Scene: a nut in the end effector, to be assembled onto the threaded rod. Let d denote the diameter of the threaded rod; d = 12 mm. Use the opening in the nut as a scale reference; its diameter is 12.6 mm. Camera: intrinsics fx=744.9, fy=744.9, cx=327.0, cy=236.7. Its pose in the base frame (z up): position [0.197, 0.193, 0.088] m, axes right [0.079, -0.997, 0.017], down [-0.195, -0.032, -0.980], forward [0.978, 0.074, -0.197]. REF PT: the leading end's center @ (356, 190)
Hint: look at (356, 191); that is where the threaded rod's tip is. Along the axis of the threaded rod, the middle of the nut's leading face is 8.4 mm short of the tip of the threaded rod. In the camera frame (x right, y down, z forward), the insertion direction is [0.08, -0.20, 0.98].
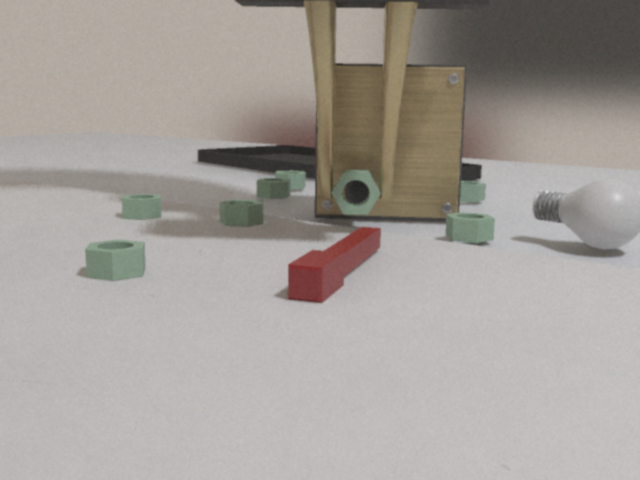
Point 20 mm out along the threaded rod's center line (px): (354, 197)
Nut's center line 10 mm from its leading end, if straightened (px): (355, 193)

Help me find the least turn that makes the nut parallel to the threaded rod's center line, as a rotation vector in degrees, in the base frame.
[0, 0, -2]

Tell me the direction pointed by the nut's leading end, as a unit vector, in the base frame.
[1.00, 0.04, 0.00]

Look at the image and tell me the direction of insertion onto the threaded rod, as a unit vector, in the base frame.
[1.00, 0.00, 0.00]
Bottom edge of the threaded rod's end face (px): (356, 203)

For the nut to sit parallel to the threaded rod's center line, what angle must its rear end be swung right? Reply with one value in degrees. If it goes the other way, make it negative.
-2

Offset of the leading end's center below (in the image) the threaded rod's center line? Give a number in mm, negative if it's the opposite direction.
-2

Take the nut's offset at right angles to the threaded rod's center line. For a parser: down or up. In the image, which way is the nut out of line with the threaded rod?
up
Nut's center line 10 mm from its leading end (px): (355, 193)
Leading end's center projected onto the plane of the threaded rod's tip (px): (356, 188)
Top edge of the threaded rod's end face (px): (356, 180)
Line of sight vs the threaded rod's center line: 8°
